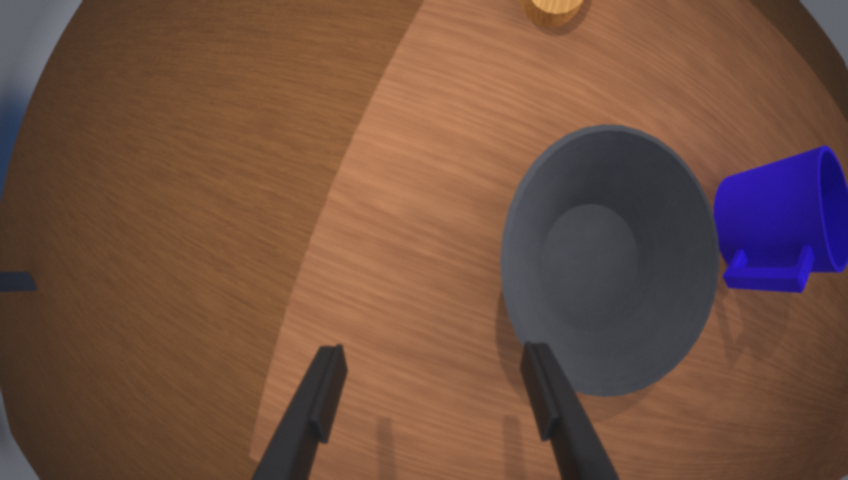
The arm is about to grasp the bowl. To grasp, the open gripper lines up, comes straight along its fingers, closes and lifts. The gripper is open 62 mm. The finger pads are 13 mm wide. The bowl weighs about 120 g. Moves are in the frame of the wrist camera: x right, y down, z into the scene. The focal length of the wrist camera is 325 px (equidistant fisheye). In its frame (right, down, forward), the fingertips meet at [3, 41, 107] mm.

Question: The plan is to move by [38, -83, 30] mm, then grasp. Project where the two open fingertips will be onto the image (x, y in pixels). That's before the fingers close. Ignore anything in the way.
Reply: [448, 144] and [579, 148]

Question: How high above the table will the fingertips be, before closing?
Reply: 52 mm

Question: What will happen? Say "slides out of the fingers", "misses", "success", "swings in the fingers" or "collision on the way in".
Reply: misses

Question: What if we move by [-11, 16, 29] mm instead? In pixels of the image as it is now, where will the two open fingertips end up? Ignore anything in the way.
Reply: [338, 366] and [477, 367]

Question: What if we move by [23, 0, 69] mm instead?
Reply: [415, 314] and [524, 311]
